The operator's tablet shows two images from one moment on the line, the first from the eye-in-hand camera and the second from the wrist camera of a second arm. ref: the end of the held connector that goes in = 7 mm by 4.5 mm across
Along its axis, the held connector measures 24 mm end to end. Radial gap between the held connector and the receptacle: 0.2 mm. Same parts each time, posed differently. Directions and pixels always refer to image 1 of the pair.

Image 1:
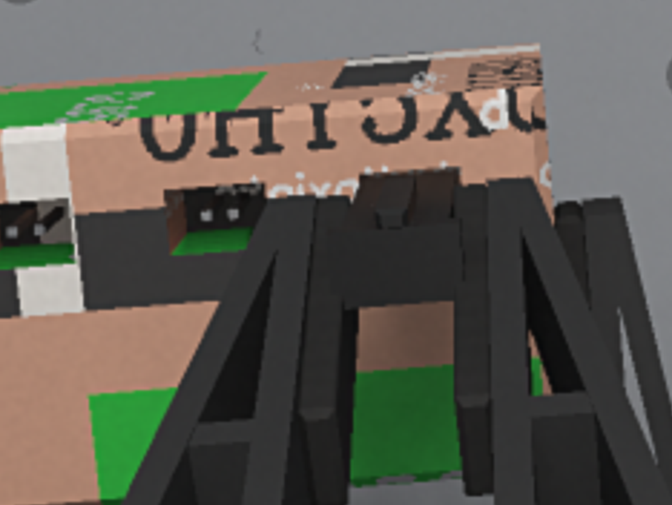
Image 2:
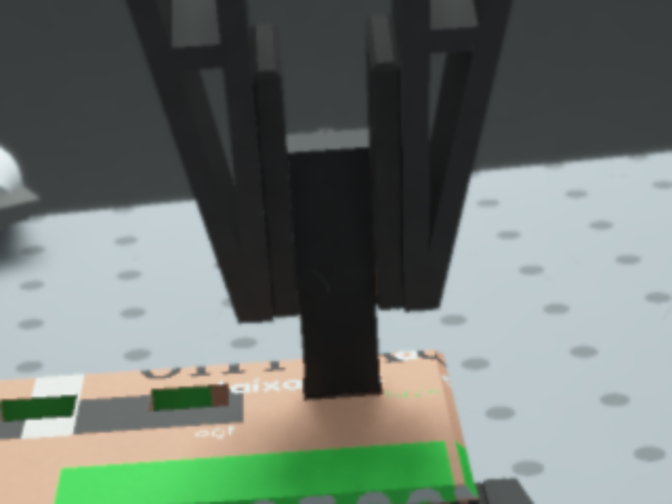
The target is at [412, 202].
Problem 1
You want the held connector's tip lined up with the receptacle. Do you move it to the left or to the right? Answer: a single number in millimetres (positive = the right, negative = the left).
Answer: 0.0

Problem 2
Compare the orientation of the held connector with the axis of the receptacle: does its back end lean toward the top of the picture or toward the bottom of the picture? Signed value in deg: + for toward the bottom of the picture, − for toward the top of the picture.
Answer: 0

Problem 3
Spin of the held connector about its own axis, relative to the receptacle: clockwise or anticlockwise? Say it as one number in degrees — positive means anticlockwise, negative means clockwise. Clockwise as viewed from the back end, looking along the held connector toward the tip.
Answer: 0
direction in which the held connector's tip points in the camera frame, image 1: [-0.04, -0.15, 0.99]

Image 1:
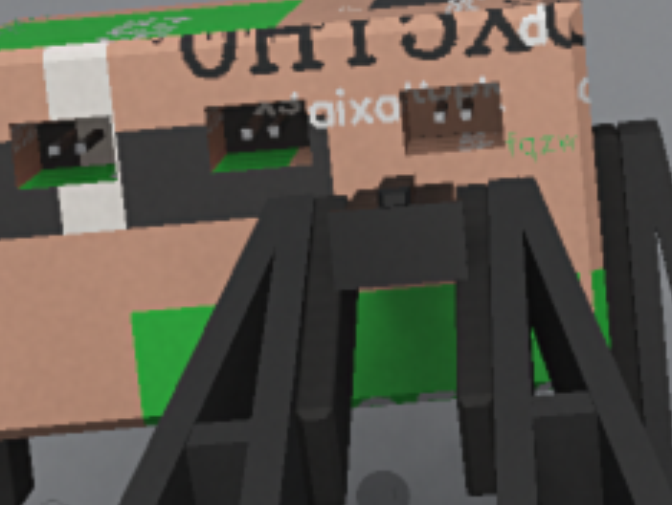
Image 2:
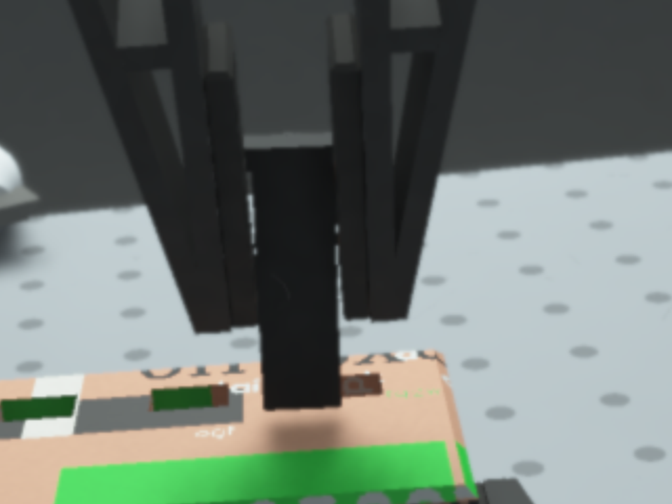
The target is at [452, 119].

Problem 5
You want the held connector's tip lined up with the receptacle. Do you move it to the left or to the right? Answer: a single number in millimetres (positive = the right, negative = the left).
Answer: 3.3

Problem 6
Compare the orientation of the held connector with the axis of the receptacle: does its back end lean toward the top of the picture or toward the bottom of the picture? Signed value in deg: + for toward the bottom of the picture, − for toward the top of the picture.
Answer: -6

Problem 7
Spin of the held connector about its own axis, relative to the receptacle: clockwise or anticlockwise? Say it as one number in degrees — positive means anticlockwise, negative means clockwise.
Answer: 0
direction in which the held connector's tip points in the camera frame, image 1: [-0.06, -0.06, 1.00]

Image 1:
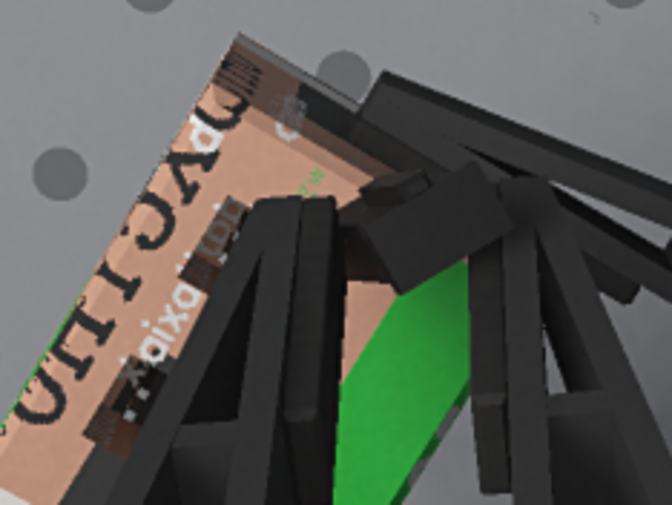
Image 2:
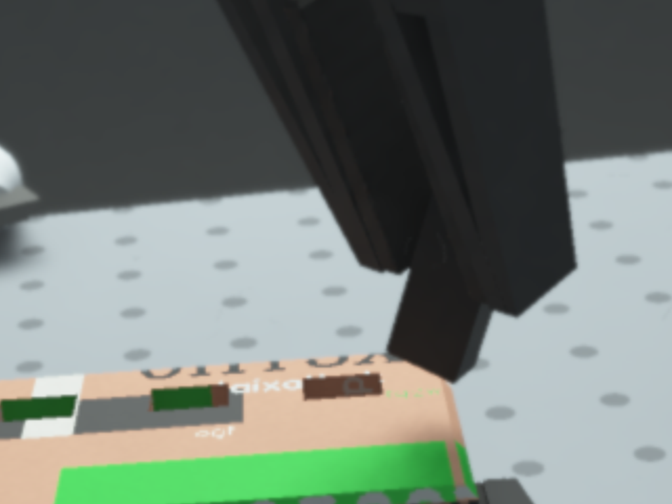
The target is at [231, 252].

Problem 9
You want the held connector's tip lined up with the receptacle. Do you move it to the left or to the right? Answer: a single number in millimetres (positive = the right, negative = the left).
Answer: -10.0

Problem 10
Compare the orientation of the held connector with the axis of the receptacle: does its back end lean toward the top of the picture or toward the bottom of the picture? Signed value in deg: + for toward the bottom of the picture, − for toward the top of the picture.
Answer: -12

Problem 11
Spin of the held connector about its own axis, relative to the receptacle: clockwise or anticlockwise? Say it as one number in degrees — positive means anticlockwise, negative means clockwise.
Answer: -30
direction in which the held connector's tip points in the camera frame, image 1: [-0.30, 0.03, 0.95]

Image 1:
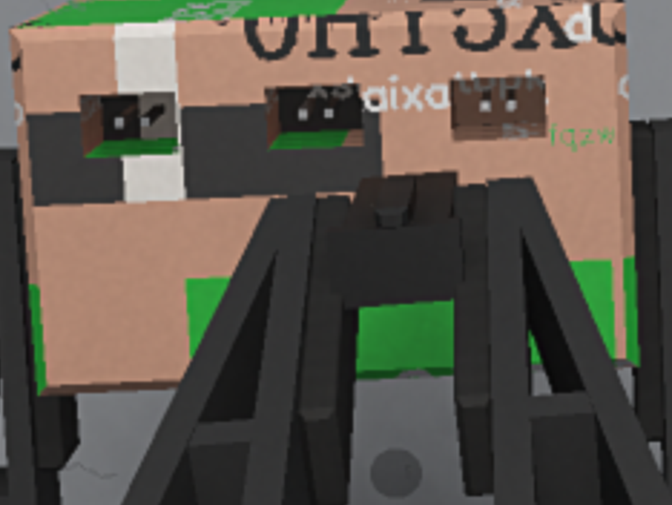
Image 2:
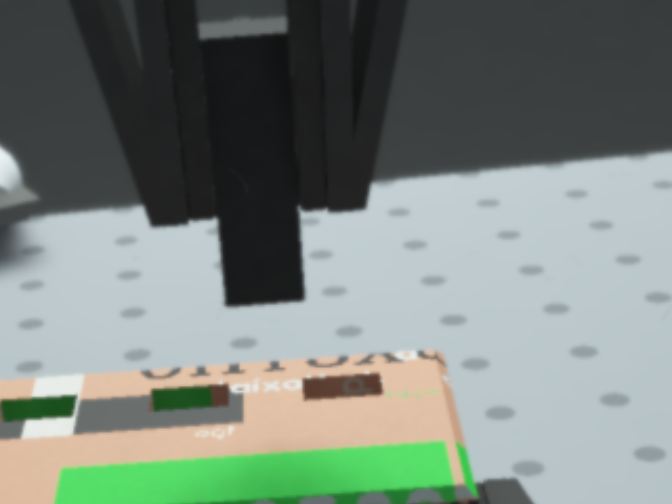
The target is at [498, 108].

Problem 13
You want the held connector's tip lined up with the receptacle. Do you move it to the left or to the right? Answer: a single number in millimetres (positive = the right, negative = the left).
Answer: 6.2

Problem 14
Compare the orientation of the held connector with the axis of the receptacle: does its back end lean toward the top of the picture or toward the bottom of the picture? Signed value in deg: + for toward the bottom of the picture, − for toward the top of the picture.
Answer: 0

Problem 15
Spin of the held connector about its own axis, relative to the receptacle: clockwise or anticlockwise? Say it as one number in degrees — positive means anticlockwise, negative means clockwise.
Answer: 2
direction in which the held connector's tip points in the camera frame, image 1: [-0.04, -0.15, 0.99]

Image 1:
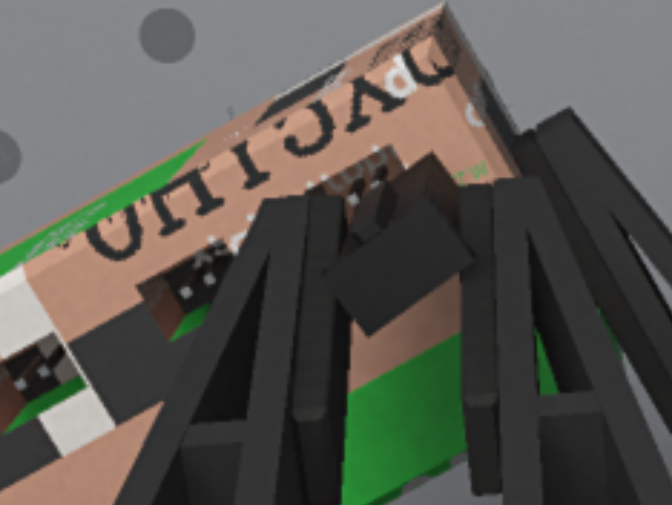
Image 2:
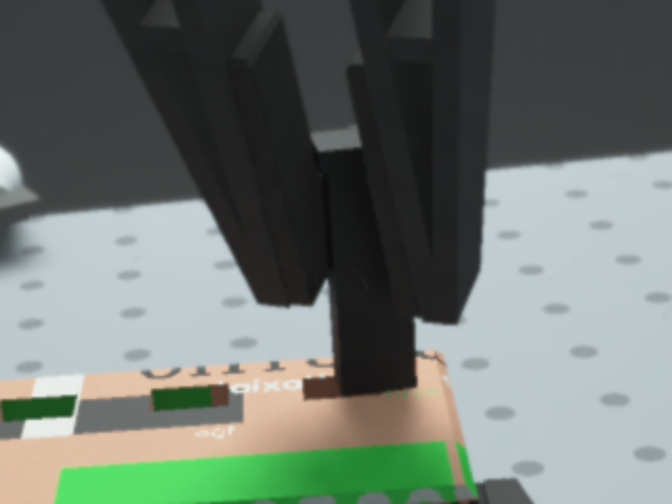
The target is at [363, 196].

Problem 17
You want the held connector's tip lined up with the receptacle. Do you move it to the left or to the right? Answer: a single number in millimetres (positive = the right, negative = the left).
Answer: -3.6

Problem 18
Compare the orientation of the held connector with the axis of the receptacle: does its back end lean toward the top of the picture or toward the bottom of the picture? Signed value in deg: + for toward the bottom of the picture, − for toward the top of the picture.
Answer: 1

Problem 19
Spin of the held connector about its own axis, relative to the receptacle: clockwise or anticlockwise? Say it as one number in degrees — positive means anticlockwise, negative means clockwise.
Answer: 7
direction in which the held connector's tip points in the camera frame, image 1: [-0.04, -0.16, 0.99]
